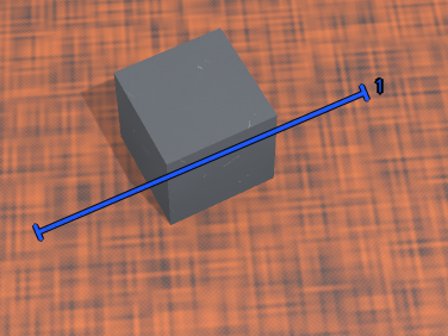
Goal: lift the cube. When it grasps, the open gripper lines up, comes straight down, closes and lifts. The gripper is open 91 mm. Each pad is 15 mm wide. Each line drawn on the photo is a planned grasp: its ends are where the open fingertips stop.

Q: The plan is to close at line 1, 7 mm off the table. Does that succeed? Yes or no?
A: Yes
